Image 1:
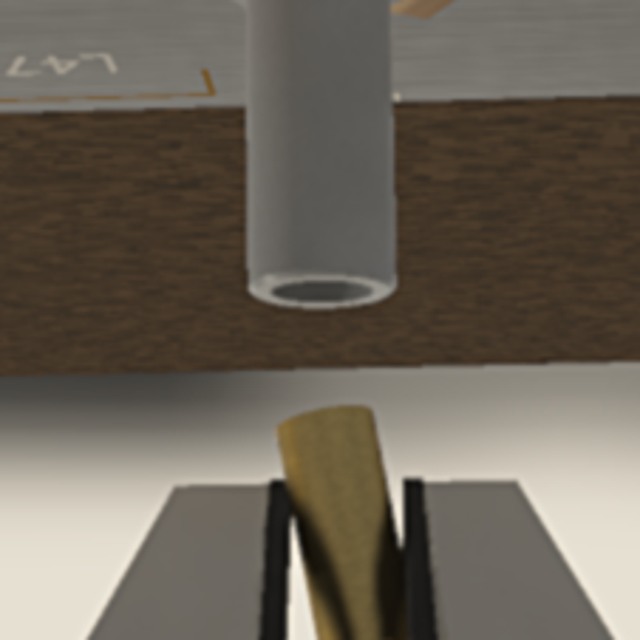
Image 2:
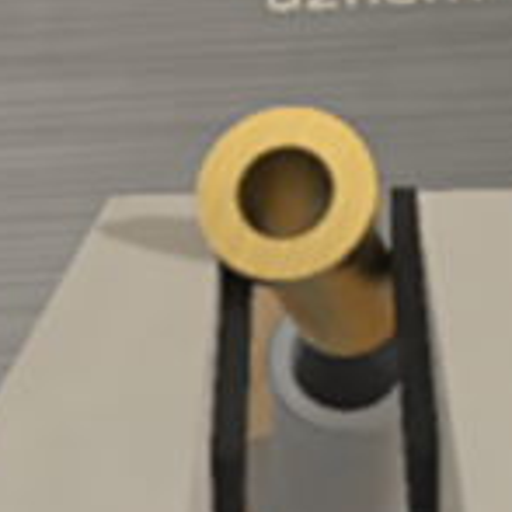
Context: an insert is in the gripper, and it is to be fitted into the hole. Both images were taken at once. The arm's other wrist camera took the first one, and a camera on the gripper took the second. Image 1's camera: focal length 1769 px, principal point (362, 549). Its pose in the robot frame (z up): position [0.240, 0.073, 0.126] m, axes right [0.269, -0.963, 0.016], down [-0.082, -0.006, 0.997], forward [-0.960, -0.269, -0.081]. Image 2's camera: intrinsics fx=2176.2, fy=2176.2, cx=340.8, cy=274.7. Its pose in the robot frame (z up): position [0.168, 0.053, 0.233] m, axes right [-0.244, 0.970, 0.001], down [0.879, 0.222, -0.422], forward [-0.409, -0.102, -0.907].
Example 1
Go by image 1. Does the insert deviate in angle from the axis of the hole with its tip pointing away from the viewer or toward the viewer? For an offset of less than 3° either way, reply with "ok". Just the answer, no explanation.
away
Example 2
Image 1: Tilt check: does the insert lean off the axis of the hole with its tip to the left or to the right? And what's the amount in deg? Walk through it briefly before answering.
Tip at (324, 421)
10 mm back along its center line: (350, 549)
If it were straight, that would be at (326, 553)
The difference has a component of 23.9 px to the right
At about 13.39 px/mm, that's 23.9 / 13.39 = 1.8 mm
Its rear end leans asin(1.8 / 10) = 10° that way, so its tip points to the left
=> left, 10°
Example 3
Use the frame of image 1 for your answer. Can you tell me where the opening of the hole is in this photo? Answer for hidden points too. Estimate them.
(322, 292)
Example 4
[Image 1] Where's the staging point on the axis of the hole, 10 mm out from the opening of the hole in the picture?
(324, 422)
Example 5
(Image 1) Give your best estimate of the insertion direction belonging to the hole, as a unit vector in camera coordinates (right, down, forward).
[-0.02, -1.00, 0.08]
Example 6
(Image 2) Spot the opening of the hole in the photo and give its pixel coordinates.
(346, 358)
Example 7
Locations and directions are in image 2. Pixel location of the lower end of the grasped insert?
(347, 298)
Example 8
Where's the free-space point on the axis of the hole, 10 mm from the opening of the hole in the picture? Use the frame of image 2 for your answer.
(347, 298)
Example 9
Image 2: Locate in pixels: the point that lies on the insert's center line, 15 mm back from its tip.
(302, 221)
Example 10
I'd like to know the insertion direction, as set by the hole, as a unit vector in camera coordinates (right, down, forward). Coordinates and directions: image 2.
[0.00, 0.42, 0.91]
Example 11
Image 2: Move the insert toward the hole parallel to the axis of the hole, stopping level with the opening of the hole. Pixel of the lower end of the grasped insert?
(346, 358)
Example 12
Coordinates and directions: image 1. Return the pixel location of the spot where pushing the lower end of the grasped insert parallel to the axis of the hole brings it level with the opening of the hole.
(322, 292)
